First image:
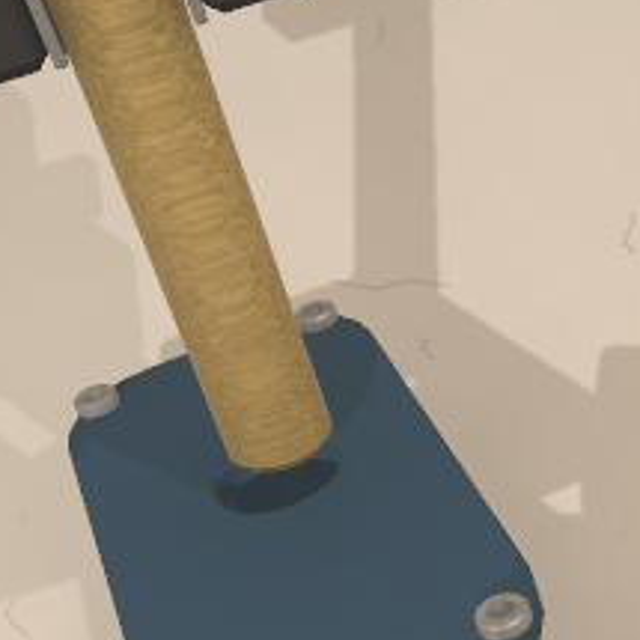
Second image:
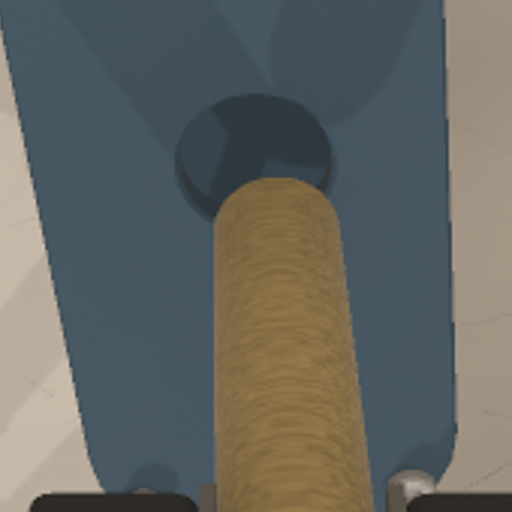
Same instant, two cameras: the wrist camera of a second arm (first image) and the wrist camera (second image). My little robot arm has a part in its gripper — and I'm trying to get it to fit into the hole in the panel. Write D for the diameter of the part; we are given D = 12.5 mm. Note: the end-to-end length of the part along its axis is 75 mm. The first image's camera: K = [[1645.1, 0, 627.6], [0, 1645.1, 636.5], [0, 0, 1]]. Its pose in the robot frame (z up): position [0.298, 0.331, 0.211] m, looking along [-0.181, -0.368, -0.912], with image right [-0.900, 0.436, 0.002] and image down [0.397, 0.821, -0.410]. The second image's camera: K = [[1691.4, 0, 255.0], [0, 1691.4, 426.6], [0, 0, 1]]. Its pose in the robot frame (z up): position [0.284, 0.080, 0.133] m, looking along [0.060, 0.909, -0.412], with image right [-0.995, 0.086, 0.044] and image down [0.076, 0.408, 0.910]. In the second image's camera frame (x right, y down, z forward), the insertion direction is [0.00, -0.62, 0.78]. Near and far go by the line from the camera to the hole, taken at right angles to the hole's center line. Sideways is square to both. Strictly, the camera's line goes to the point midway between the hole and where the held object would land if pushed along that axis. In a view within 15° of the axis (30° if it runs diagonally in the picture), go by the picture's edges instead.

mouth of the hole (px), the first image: (277, 471)
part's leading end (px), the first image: (284, 449)
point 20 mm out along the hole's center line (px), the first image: (217, 328)
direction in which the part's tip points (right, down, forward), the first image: [0.19, 0.77, 0.61]
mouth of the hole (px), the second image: (255, 165)
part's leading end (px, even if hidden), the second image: (275, 225)
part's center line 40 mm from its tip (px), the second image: (291, 473)
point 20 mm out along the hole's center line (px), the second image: (255, 275)
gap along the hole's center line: 4.9 mm
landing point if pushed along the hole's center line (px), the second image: (275, 199)
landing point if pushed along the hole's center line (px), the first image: (298, 482)
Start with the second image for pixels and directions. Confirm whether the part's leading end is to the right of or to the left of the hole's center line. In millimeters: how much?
right, 2.0 mm
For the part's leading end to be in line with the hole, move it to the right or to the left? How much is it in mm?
left, 2.0 mm
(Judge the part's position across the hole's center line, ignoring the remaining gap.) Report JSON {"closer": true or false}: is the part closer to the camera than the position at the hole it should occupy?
{"closer": false}
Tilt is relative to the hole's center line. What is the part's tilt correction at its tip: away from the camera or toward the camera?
The tip needs 2° toward the camera.
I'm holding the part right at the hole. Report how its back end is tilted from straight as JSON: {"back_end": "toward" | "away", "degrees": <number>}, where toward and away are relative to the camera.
{"back_end": "toward", "degrees": 2}
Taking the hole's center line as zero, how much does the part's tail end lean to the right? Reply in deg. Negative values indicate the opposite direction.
1
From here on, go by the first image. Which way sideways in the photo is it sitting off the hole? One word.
right
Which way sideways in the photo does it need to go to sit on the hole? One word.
left
